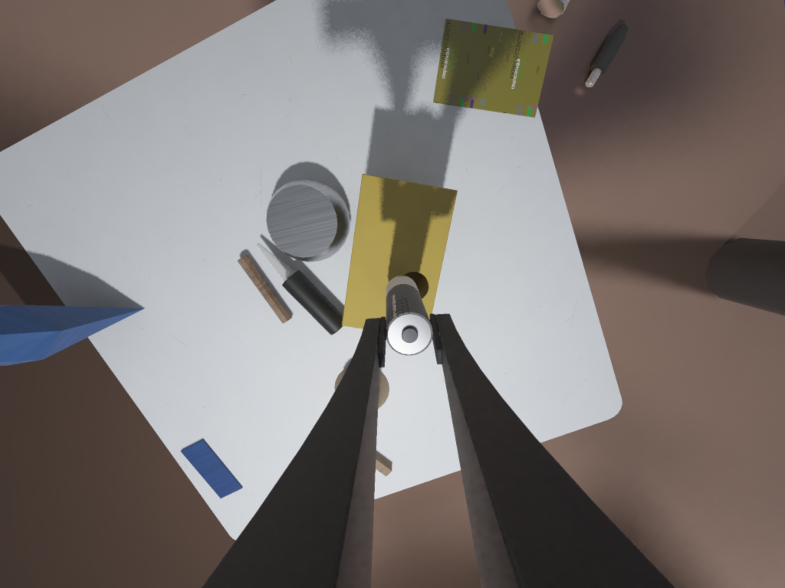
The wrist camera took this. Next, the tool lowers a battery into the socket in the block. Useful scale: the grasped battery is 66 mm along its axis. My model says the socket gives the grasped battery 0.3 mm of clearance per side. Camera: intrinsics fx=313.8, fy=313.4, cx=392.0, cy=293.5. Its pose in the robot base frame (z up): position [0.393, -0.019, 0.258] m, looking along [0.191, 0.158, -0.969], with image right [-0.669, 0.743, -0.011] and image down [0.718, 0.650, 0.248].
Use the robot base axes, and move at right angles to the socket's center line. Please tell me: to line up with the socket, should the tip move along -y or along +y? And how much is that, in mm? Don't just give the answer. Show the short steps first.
Move right ≈ 7.4 mm, along [-0.67, 0.74, 0.00]
Move toward the bottom of the picture ≈ -0.3 mm, along [0.74, 0.67, 0.00]
y: 7.4 × 0.74 + -0.3 × 0.67 = 5.3 mm
So: +y, 5.3 mm

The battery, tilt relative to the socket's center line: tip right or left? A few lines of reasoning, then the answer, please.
Tip at [401, 290]
50 mm back along its center line: [407, 320]
If it were straight, that would be at [403, 318]
The difference has a component of 3.4 px right
At about 2.33 px/mm, that's 3.4 / 2.33 = 1.5 mm
Its tail end leans asin(1.5 / 50) = 2° that way, so its tip points left
So: left

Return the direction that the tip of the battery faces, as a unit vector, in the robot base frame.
[0.00, -0.04, -1.00]

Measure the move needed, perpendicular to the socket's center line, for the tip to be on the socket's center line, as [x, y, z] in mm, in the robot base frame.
[-5.2, 5.3, 0.0]

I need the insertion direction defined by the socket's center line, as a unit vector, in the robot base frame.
[0.00, 0.00, -1.00]

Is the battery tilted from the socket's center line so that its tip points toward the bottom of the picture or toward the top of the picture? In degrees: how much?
up, 1°

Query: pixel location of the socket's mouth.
[413, 286]

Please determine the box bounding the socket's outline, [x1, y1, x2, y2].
[398, 271, 428, 301]

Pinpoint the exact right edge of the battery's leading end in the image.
[417, 290]

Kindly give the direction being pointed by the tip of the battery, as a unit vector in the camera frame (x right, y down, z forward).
[-0.02, -0.27, 0.96]

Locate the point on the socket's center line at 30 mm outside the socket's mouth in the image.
[416, 299]

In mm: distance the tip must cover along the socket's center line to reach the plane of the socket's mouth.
Hard to tell from nearly end-on: roughly 0 to 14 mm. A look from the side would help.

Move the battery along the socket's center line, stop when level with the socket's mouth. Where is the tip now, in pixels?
[401, 287]
